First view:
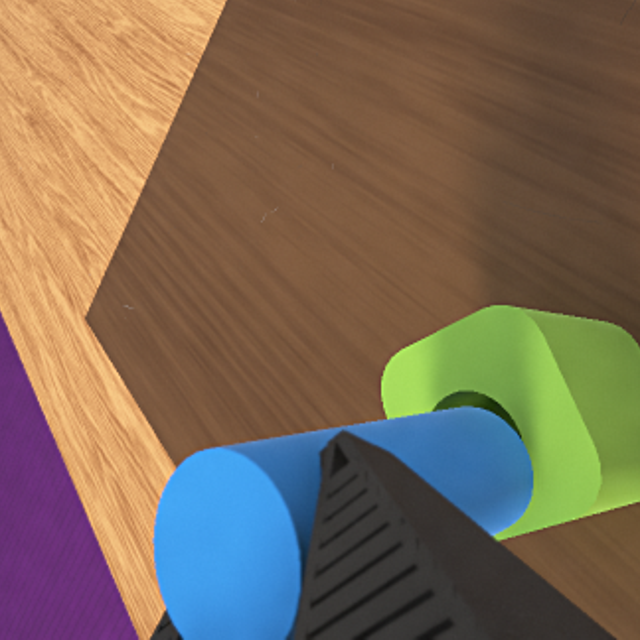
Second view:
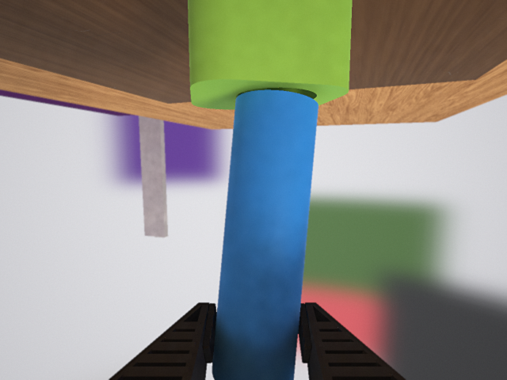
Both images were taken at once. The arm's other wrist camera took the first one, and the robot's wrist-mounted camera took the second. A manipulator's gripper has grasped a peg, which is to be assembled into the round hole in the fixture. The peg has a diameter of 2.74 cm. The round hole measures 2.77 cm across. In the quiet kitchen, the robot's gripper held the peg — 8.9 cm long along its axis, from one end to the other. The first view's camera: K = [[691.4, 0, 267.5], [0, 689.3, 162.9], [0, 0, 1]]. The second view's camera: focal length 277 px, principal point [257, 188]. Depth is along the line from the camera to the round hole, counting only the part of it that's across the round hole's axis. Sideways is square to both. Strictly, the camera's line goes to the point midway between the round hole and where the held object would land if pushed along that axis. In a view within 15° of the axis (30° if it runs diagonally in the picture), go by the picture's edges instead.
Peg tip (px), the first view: [474, 467]
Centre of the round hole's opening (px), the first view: [471, 450]
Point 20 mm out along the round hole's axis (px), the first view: [424, 455]
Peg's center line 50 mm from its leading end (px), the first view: [365, 504]
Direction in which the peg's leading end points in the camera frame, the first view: [0.62, 0.20, 0.76]
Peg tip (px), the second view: [276, 104]
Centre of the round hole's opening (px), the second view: [276, 97]
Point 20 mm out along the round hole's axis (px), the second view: [275, 155]
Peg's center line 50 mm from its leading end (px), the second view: [263, 253]
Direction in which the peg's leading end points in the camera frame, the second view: [0.09, -1.00, 0.00]
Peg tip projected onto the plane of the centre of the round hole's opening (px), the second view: [276, 94]
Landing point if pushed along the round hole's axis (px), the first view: [481, 466]
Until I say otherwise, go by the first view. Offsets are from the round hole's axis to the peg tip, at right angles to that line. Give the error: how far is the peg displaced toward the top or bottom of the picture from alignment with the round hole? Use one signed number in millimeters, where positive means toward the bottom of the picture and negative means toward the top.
+3.9 mm
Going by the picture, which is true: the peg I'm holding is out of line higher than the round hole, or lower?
lower
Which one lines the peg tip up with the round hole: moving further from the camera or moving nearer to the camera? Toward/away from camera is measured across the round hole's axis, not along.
Further
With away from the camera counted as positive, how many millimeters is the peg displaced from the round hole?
-1.8 mm
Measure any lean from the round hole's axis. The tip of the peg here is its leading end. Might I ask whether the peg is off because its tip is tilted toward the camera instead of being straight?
No
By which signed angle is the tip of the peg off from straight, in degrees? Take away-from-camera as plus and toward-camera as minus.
+7.2°
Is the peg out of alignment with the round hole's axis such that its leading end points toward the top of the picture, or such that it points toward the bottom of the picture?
Up
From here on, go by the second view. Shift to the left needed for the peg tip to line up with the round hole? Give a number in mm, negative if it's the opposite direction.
+0.2
